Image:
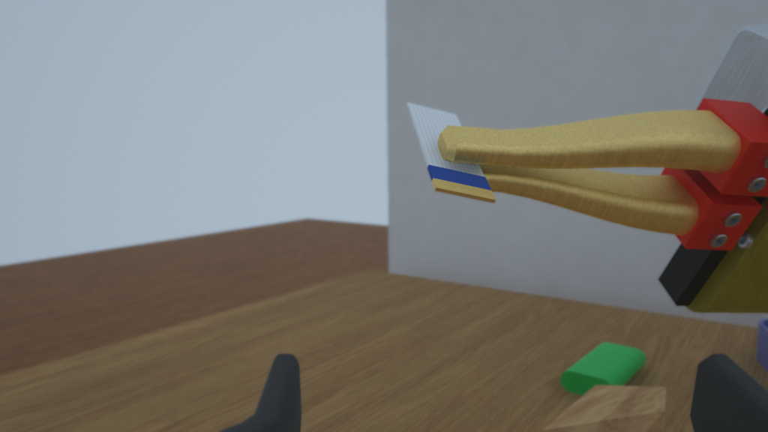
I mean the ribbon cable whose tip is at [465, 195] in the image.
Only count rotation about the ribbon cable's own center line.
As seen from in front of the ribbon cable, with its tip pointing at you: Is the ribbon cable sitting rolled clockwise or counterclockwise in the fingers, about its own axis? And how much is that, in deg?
clockwise, 9°
